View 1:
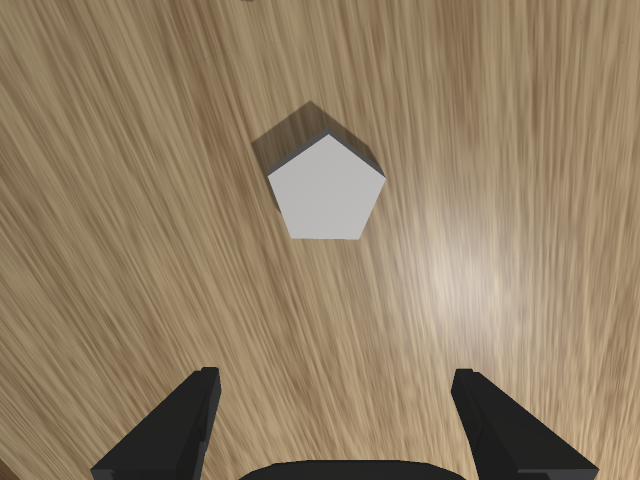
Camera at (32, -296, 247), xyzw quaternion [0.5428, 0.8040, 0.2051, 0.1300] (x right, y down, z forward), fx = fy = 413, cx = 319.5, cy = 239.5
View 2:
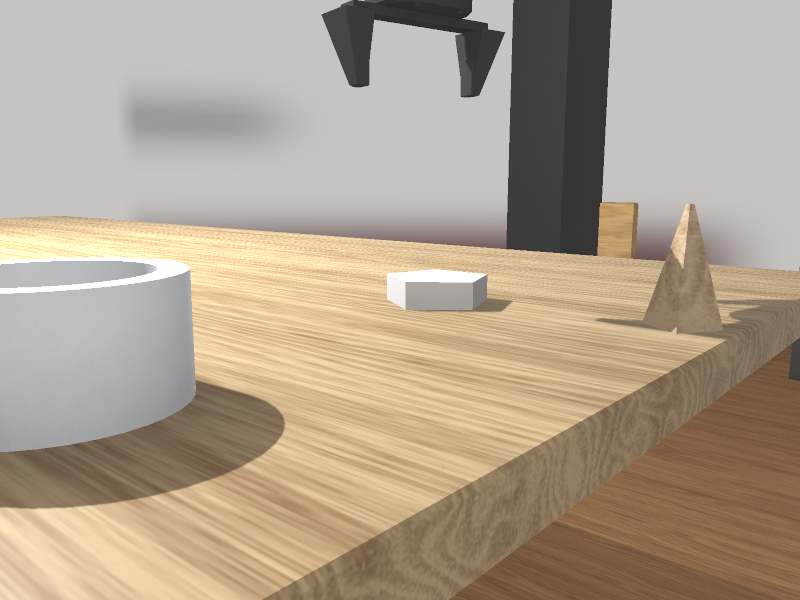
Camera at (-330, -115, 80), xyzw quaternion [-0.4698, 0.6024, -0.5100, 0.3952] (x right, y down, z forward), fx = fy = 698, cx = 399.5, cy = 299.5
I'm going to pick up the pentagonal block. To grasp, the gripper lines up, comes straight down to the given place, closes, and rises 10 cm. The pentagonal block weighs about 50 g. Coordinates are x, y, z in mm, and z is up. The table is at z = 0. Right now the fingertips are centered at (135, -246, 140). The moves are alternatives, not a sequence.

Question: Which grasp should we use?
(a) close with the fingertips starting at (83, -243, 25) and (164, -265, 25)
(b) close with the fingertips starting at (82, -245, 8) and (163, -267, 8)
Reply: (b)
